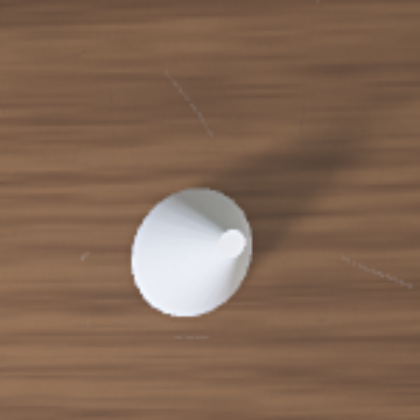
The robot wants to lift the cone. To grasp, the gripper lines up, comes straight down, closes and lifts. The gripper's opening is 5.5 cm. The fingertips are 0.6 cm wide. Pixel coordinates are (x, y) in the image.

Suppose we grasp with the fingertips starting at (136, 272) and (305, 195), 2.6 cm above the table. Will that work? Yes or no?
Yes
